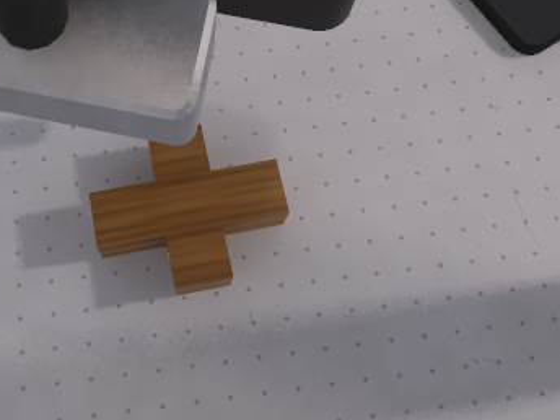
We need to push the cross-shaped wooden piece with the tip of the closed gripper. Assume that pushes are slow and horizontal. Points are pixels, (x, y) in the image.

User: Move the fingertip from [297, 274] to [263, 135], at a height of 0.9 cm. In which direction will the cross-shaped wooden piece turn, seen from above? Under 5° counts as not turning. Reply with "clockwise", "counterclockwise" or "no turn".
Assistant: counterclockwise
